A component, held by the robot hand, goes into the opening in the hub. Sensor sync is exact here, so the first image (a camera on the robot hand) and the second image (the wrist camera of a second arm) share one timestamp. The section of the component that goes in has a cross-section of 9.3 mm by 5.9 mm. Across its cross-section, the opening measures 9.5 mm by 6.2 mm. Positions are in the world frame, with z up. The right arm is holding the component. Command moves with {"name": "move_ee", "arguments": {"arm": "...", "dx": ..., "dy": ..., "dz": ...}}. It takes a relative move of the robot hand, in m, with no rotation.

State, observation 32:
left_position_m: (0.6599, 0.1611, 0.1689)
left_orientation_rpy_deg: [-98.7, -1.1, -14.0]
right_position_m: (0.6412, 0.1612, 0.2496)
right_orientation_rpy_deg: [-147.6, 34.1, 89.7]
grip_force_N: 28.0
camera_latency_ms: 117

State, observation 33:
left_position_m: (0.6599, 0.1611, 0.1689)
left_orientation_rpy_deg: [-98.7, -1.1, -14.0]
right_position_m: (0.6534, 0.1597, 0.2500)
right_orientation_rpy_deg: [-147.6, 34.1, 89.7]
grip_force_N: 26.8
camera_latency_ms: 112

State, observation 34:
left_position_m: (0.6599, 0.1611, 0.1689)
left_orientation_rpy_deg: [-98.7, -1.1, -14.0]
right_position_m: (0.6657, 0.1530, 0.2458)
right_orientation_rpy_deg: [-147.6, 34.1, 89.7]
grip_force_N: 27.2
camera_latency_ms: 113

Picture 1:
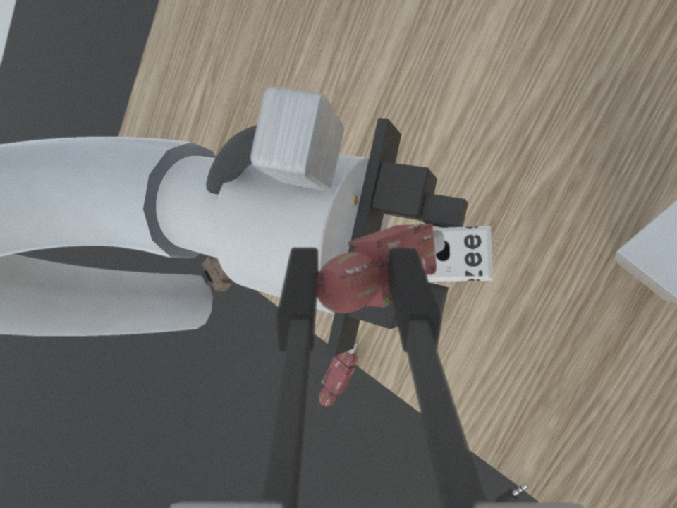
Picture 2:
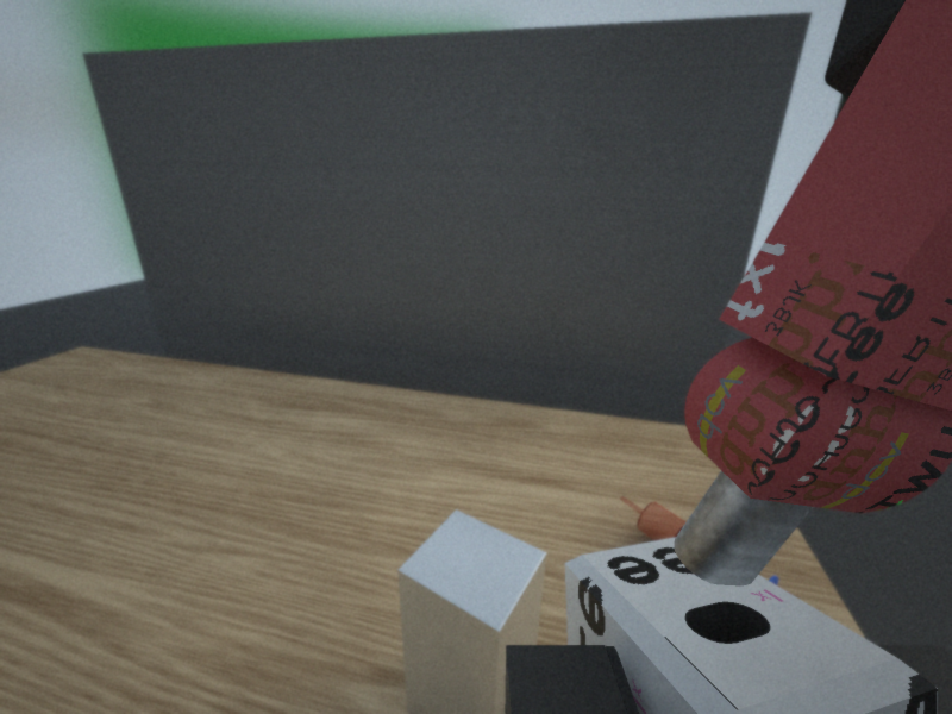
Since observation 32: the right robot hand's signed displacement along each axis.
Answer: (0.0245, -0.0082, -0.0038)
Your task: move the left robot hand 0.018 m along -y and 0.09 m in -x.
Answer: {"name": "move_ee", "arguments": {"arm": "left", "dx": -0.0900, "dy": -0.0180, "dz": 0.0000}}
